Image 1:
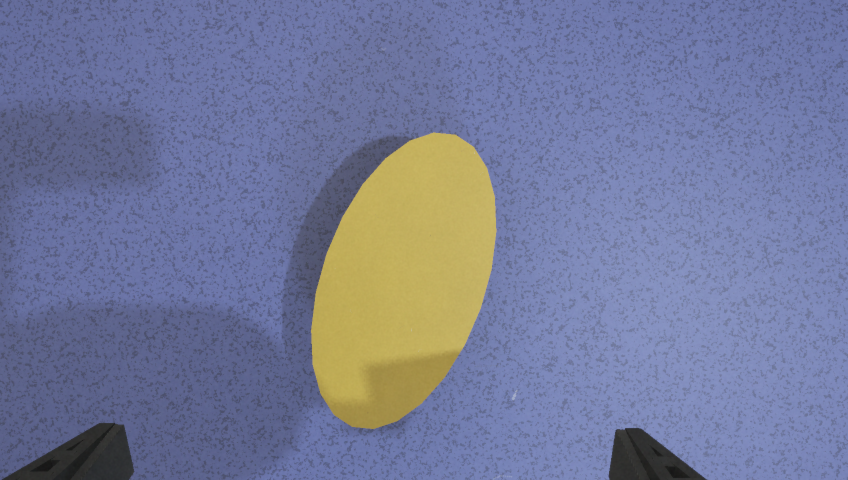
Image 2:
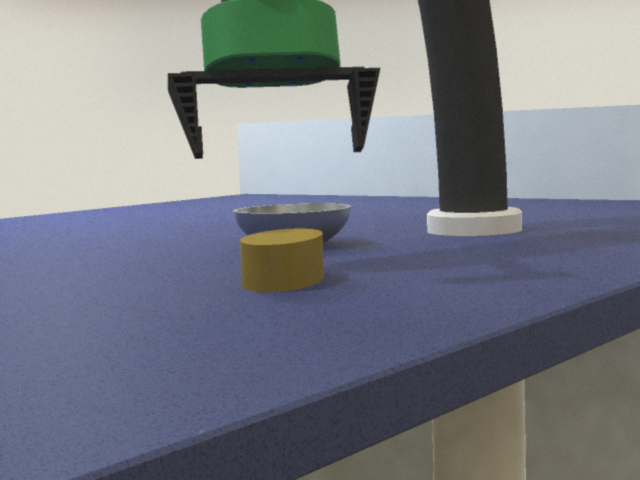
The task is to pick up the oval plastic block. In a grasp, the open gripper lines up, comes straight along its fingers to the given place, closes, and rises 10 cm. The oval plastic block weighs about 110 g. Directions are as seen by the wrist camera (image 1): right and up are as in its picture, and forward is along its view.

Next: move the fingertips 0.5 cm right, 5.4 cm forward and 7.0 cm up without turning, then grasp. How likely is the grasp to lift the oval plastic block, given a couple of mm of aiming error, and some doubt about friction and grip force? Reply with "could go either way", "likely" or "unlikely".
unlikely

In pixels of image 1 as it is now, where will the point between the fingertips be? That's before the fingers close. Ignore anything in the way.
(402, 168)

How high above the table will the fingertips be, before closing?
3.2 cm

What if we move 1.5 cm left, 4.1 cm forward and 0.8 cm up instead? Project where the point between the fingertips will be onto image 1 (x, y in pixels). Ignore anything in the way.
(332, 372)

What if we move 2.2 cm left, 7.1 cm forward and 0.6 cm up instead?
(327, 356)
